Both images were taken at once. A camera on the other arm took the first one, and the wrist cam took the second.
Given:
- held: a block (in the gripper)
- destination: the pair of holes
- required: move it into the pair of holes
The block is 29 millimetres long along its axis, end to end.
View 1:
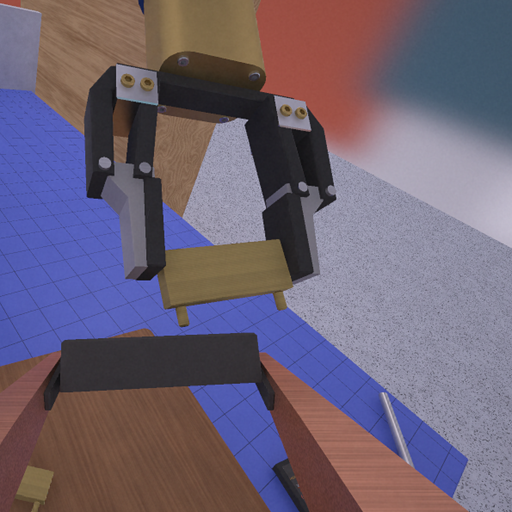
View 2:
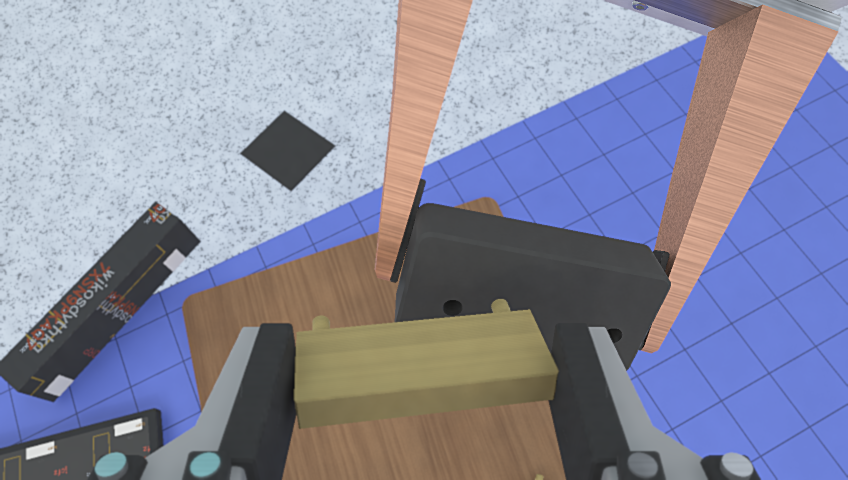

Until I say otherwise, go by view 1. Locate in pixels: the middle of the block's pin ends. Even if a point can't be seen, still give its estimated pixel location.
x=236, y=317
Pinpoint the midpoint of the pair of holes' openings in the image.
x=151, y=340
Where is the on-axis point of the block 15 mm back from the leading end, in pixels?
x=226, y=280
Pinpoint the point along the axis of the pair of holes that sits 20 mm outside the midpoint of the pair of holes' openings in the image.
x=149, y=288
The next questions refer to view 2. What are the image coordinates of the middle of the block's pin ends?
x=411, y=312
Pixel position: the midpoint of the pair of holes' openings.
x=533, y=322
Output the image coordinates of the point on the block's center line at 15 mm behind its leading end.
x=420, y=354
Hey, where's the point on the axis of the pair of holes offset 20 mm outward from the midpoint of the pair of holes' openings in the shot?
x=547, y=375
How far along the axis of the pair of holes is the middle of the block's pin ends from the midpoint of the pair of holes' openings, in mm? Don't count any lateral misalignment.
7 mm
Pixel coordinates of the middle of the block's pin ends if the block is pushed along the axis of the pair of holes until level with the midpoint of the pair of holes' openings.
x=411, y=294
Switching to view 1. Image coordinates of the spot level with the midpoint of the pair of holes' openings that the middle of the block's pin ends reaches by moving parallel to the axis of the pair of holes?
x=238, y=336
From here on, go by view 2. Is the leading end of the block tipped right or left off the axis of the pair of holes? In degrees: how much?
7.8° left
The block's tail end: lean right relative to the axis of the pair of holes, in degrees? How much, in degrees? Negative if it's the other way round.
7.8
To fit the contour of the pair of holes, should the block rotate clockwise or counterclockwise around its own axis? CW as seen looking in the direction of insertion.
Clockwise
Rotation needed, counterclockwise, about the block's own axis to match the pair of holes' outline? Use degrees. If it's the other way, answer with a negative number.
-12.5
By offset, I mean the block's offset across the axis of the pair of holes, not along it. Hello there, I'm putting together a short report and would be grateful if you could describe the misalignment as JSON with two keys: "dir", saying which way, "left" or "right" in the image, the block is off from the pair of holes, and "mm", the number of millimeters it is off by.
{"dir": "left", "mm": 30}
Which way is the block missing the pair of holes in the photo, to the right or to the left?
It's missing it to the left.
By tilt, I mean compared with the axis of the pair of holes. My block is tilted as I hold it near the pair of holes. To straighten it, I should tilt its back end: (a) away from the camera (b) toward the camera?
b
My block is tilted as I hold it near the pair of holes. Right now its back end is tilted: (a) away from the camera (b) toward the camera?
a
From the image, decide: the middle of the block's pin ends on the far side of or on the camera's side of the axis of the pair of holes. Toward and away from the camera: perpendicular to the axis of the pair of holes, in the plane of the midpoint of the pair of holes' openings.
Camera's side
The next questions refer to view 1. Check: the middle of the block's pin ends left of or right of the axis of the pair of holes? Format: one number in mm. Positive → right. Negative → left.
33
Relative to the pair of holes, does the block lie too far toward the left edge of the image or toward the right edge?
It lies too far toward the right edge.
